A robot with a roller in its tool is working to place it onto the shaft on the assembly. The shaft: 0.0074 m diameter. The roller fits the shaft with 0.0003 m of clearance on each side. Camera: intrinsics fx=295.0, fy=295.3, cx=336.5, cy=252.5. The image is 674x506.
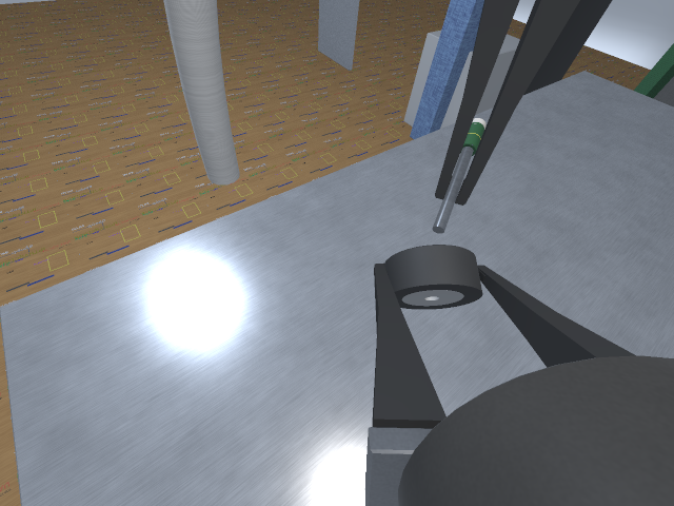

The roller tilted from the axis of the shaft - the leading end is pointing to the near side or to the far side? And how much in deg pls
near side, 4°
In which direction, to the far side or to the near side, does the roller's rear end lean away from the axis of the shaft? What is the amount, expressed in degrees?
far side, 4°
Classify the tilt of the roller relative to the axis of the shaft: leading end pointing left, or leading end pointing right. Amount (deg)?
left, 24°
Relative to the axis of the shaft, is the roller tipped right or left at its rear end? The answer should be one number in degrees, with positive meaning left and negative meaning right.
-24
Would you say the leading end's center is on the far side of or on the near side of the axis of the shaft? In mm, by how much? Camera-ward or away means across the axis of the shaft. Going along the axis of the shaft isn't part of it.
far side, 4 mm
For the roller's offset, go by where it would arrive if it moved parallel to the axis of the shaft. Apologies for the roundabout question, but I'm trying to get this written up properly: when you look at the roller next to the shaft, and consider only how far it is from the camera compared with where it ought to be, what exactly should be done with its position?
Move it closer to the camera
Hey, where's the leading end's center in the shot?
[427, 263]
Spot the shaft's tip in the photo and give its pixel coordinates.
[438, 230]
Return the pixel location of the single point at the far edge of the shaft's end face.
[437, 233]
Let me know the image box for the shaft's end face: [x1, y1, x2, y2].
[432, 226, 444, 233]
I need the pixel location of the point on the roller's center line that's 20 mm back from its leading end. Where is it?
[431, 295]
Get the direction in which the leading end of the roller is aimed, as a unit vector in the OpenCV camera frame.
[0.02, -0.91, 0.41]
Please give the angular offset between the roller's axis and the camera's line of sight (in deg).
68°
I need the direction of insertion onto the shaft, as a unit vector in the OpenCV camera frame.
[0.42, -0.82, 0.38]
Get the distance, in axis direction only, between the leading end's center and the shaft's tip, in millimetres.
21 mm
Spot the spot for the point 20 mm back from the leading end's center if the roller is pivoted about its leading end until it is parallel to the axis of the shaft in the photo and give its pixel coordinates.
[417, 292]
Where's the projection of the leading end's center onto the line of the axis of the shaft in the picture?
[427, 259]
